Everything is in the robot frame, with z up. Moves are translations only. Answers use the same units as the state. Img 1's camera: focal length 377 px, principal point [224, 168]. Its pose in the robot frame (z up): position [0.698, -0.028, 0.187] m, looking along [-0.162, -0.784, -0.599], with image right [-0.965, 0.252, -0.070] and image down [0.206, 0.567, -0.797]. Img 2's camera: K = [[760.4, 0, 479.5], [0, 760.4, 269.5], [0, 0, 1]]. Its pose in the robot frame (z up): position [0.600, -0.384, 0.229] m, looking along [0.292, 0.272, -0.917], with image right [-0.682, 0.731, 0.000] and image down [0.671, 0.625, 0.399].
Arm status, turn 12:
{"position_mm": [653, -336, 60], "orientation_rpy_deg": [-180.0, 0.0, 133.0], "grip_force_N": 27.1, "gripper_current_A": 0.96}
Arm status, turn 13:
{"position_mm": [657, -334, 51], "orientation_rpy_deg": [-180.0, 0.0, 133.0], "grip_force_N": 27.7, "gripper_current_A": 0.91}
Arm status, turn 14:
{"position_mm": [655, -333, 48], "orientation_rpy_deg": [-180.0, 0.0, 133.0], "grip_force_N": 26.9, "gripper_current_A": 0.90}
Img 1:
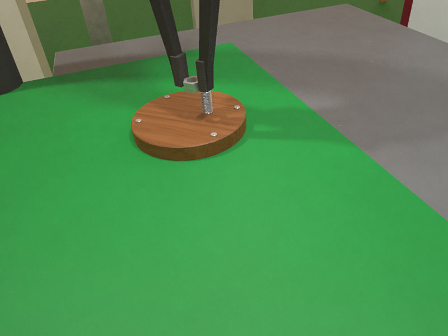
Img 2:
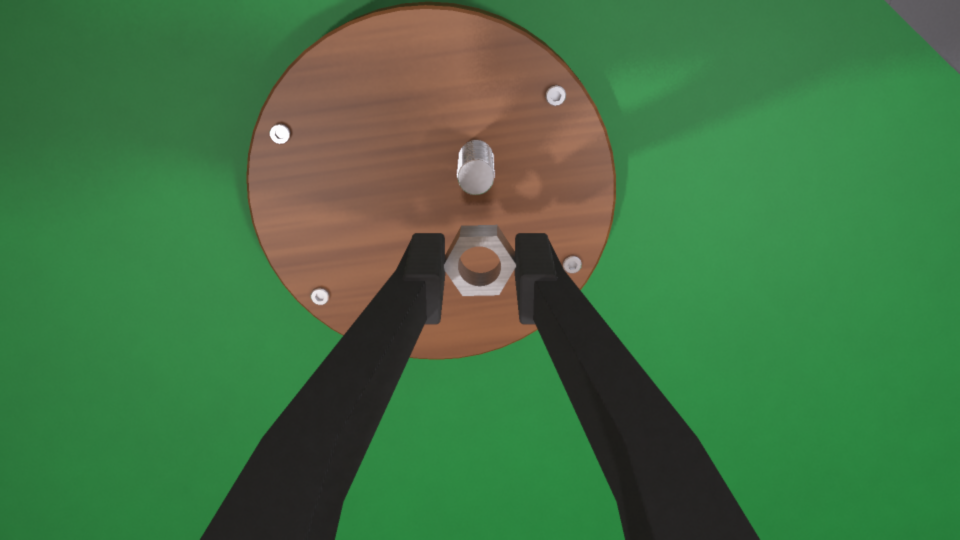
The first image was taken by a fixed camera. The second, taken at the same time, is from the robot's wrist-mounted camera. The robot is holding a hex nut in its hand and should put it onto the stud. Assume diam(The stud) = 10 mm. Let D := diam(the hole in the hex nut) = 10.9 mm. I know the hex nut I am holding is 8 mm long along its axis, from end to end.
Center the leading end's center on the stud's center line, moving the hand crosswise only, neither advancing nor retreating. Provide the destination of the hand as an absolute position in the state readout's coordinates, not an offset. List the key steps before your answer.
Now at [655, -333, 48]
Move by [-12, -13, 0]
x: 655 - 12 = 643
y: -333 - 13 = -346
z: 48 + 0 = 48
So: [643, -346, 48]

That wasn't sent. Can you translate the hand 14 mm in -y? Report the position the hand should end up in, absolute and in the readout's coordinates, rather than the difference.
[655, -347, 48]

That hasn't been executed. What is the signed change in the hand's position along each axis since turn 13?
[-2, 1, -3]
